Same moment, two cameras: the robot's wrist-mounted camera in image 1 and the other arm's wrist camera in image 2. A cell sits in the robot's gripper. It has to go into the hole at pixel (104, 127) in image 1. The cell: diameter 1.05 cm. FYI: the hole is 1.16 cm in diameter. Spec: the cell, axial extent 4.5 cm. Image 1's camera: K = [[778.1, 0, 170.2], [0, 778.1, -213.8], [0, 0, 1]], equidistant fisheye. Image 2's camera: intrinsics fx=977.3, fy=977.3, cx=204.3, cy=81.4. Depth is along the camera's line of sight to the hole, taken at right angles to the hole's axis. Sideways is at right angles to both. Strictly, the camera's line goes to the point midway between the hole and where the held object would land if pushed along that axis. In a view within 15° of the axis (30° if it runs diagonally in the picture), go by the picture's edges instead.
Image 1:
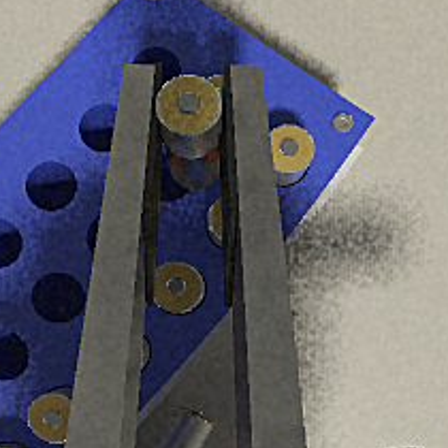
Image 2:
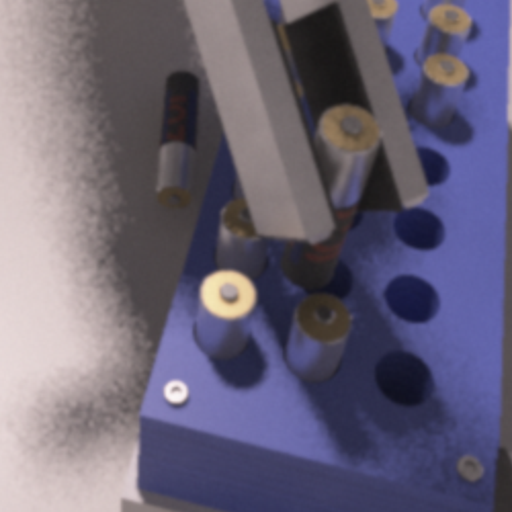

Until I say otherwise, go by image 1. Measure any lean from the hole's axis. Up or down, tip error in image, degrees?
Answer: Down 2°
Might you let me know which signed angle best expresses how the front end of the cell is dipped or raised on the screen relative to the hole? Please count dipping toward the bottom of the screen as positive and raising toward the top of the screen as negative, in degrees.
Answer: +2°
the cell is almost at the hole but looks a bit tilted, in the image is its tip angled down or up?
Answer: its tip is angled down.
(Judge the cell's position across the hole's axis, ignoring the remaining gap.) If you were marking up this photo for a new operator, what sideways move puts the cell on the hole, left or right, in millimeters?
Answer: Left, 20.5 mm
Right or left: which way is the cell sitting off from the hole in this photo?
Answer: right
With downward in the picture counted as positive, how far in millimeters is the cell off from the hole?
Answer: +10.8 mm
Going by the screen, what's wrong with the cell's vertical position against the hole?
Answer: It's low
